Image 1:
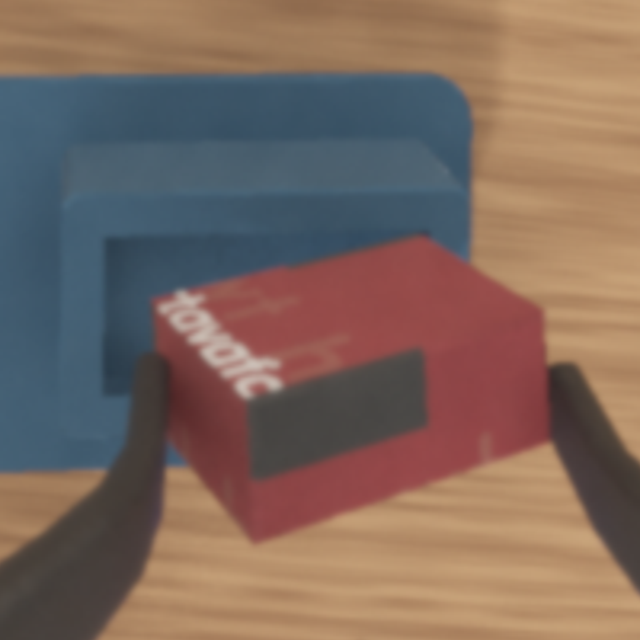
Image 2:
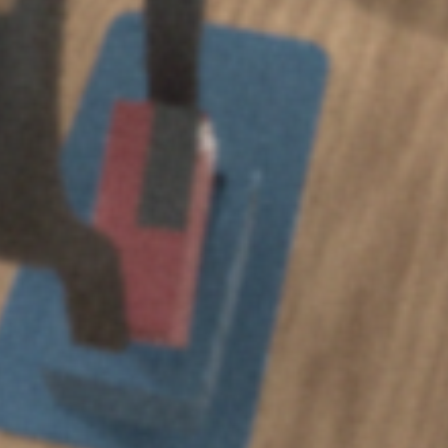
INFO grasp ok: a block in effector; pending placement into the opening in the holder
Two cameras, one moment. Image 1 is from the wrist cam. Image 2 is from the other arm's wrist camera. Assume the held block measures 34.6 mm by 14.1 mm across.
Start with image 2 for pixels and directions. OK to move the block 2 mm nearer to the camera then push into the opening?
Not yet. That move goes the wrong way. Swing the block's rear end 6° to the right and 18° further from the camera, pivoting on its leading end. Roll it 4° clockwise, as seen from its rear end. Shift the block 2 mm further from the camera. Then slide it straight in.

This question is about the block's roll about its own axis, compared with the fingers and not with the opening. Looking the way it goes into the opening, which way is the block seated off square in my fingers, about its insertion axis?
Counterclockwise

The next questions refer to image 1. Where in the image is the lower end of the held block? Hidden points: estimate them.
(290, 323)

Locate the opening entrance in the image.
(268, 312)

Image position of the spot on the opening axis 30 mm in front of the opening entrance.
(314, 445)

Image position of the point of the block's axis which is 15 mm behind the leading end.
(359, 381)

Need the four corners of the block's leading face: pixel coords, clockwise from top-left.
(154, 302), (409, 238), (414, 342), (160, 415)

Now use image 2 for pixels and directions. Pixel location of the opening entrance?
(153, 254)

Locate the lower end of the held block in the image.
(161, 242)

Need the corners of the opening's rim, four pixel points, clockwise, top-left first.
(131, 154), (229, 173), (178, 366), (69, 343)

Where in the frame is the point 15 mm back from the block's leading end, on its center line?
(149, 226)

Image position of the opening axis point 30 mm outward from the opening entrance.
(143, 163)

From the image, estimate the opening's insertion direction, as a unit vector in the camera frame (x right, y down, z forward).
[-0.01, 0.52, 0.86]

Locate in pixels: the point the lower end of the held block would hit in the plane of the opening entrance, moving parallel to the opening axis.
(162, 263)

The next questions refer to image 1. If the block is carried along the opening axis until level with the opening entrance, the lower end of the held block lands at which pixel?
(279, 294)
